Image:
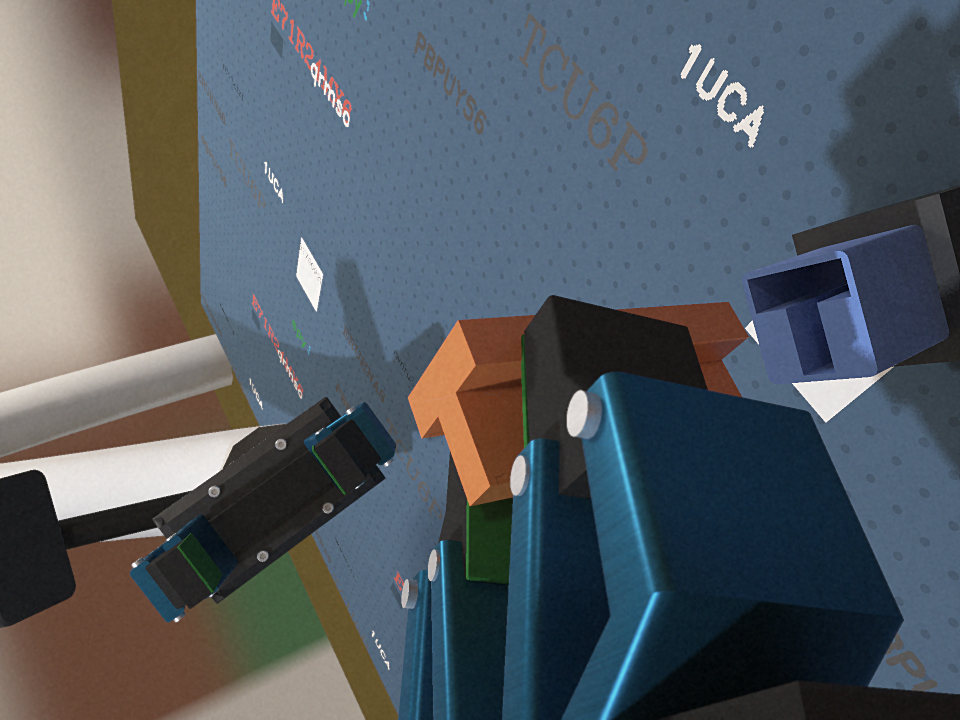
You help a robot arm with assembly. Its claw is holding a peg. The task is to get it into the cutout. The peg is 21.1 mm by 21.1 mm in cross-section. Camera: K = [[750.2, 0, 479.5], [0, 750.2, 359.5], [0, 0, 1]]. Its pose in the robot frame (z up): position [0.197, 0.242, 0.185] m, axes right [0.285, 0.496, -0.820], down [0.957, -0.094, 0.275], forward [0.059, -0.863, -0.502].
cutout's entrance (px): [805, 322]
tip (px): [718, 386]
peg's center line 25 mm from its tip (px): [607, 403]
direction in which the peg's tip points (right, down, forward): [0.86, -0.09, 0.51]
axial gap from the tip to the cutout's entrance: 30.1 mm
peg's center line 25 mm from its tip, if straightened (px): [613, 433]
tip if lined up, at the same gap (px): [702, 364]
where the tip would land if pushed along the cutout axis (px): [821, 341]
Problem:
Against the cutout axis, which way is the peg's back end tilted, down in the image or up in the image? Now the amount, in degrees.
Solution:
11° up
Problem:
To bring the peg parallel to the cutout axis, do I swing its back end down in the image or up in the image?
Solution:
down
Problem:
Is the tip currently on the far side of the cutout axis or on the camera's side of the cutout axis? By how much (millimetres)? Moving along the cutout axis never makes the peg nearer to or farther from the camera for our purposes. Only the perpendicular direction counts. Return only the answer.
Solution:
1.3 mm to the camera's side
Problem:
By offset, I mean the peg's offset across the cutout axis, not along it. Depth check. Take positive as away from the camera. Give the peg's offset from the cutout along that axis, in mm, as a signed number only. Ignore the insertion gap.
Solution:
-1.3
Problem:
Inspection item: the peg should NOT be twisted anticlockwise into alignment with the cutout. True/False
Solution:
True
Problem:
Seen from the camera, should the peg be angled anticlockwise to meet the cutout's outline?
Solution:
No
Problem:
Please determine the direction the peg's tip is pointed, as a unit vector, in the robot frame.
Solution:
[0.19, 0.00, -0.98]
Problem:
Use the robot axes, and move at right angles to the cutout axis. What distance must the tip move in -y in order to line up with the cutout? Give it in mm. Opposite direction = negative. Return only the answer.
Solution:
2.3
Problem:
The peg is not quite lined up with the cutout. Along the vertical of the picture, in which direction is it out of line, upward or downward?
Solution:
Downward
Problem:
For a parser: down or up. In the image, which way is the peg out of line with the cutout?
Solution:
down
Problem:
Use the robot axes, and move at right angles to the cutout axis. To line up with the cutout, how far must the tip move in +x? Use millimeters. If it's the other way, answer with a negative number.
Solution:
-4.2
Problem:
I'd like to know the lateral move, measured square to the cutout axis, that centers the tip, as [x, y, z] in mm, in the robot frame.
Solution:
[-4.2, -2.3, 0.0]
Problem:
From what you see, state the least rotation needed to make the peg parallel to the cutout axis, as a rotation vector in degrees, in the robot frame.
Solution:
[0, 11, 0]
